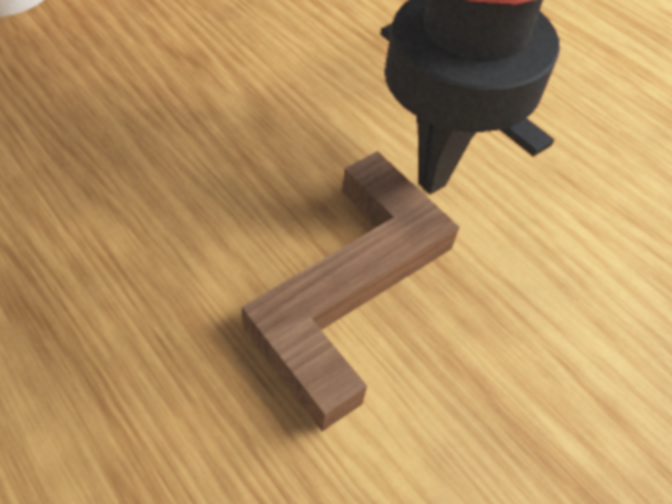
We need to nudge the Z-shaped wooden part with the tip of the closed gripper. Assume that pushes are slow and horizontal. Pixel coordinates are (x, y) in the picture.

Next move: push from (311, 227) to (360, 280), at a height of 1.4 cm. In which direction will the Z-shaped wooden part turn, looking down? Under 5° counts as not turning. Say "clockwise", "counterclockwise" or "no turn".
no turn
